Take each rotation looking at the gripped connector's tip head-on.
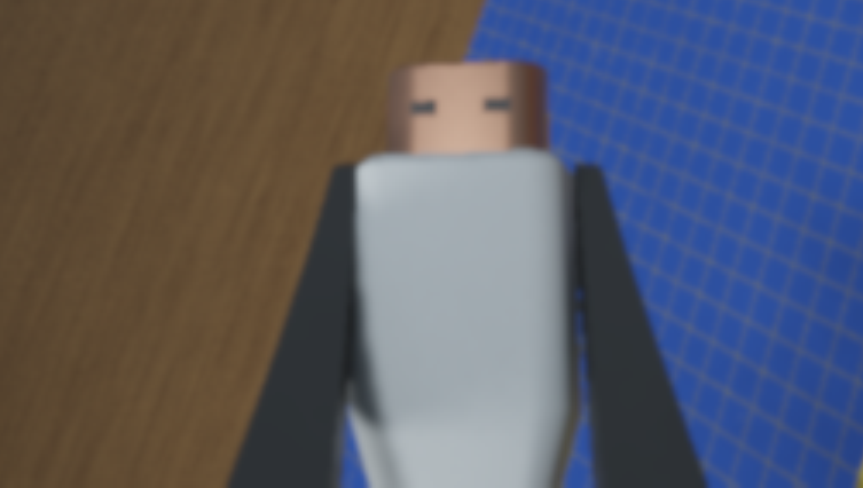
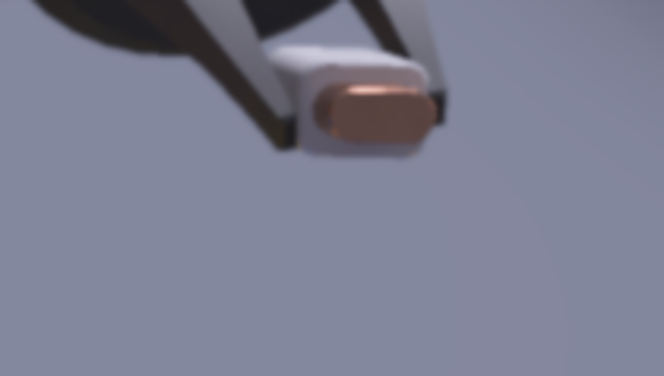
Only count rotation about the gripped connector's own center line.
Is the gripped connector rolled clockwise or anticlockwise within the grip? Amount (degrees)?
11° clockwise
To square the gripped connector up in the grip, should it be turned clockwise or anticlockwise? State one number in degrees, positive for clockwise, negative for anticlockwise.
-11
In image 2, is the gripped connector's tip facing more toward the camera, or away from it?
Toward
